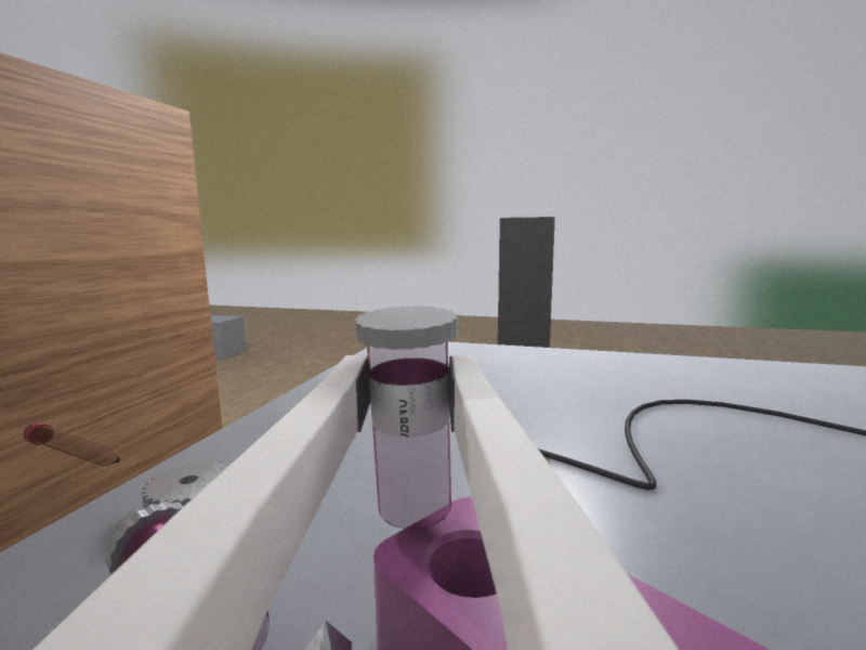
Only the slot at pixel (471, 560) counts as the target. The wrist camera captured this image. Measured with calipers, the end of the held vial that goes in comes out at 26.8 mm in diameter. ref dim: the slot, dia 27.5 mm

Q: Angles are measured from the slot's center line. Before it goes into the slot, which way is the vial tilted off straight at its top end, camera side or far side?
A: Camera side
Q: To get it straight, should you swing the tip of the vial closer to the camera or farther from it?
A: closer
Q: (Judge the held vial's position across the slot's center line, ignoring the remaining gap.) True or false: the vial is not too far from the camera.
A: False
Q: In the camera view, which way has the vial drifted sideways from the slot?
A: To the left
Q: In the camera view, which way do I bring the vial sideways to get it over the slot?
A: To the right
